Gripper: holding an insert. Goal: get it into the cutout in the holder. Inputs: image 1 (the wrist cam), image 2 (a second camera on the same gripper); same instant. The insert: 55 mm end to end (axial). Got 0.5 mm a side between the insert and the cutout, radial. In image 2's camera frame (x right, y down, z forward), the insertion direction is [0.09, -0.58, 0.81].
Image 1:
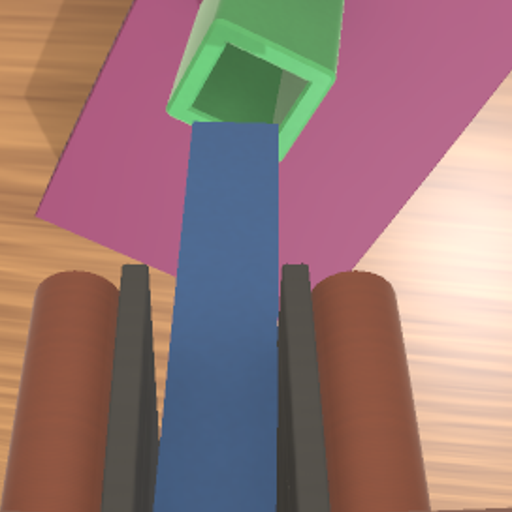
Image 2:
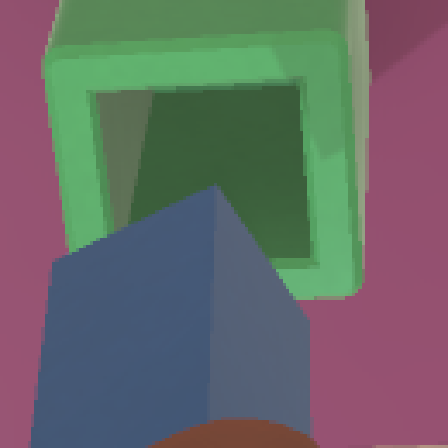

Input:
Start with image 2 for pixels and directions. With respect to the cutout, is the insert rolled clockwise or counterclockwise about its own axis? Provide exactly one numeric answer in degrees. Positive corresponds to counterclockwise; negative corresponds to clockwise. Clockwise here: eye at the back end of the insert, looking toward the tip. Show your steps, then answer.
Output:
Across its tip, its midline runs from [101, 327] to [263, 253]
Matched to the cutout, that would run from [88, 297] to [275, 284]
So it's rolled about 24° counterclockwise
Answer: 24

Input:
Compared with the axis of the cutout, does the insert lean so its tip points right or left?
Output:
left

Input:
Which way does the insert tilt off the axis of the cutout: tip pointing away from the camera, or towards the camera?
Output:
towards

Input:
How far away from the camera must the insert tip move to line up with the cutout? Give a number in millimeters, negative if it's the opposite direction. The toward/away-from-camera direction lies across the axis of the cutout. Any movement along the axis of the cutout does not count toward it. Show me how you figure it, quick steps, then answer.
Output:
Image 2: tip at [181, 291], cutout at [205, 179]
Image 1: tip at [235, 155], cutout at [248, 95]
Let g be the gap along the axis, d the offset away from image 2's camera, and s the offset to the right in image 2
s ≈ -0.3 mm
In image 2 it looks 4.4 mm out along the axis: 0.48 g + 0.88 d = 4.4
In image 1 it looks 0.0 mm across the axis (right is positive): 0.88 d + 0.47 s = 0.0
Solving: g = 8.9 mm, d = 0.2 mm
Answer: -0.2
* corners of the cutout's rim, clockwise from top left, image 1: [226, 44], [308, 83], [268, 144], [190, 108]
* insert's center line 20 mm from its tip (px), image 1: [226, 322]
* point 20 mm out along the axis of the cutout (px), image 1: [216, 236]
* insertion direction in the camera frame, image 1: [0.15, -0.68, 0.71]
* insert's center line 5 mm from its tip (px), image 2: [177, 369]
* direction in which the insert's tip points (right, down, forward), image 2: [0.04, -0.66, 0.75]
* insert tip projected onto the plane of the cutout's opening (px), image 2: [198, 182]
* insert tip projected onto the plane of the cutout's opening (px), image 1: [248, 99]
